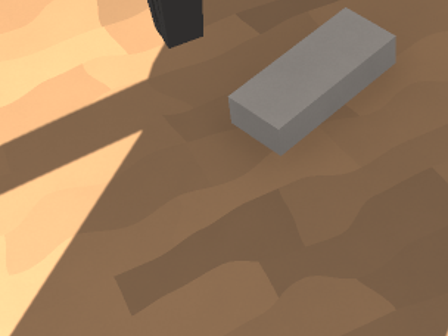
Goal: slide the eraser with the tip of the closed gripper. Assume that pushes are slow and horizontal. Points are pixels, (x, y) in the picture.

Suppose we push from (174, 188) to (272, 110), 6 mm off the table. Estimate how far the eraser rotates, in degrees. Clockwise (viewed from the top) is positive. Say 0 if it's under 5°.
0

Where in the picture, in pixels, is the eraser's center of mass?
(314, 79)
